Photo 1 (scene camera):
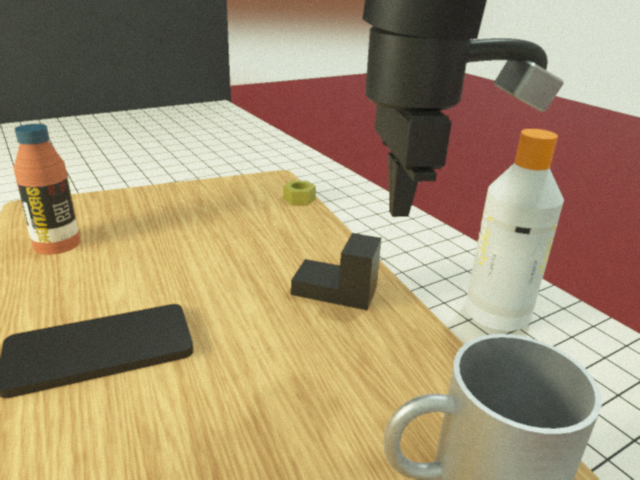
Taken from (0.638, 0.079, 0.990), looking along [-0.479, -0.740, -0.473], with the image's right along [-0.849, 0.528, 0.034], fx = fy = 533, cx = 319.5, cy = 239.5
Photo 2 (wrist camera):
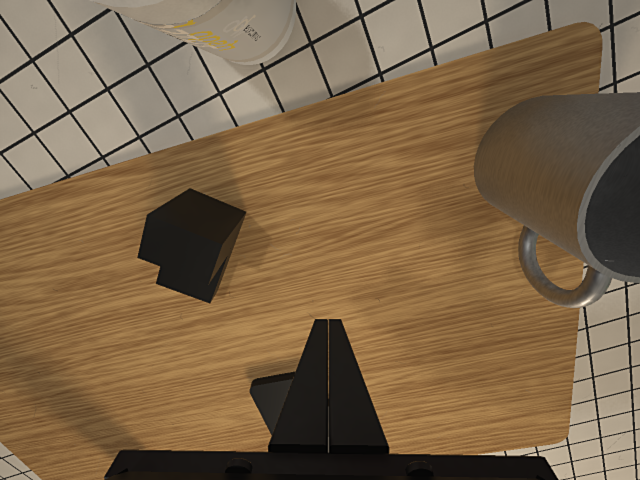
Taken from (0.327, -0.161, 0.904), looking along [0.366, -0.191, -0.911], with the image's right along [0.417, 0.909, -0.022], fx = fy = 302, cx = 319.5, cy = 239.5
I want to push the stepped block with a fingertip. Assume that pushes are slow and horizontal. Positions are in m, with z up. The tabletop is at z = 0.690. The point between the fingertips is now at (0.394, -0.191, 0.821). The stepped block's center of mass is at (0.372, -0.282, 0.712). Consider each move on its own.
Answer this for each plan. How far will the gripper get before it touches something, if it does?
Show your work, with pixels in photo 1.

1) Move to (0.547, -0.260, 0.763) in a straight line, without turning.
Path of the gripper's tip: (398, 215) to (174, 289)
Height above the table: 0.131 m to 0.073 m
Nothing is in the way.
Answer: All the way

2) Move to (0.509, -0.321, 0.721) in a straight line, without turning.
Path of the gripper's tip: (398, 215) to (197, 284)
Height above the table: 0.131 m to 0.031 m
Nothing is in the way.
Answer: All the way

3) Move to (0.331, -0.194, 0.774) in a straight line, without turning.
Path of the gripper's tip: (398, 215) to (449, 248)
Height above the table: 0.131 m to 0.084 m
After 0.060 m, the body of the gripper hits the bottle at (551, 139).
Answer: About 0.060 m

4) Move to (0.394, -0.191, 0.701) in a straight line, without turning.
Path of the gripper's tip: (398, 215) to (384, 342)
Height above the table: 0.131 m to 0.011 m
Nothing is in the way.
Answer: All the way
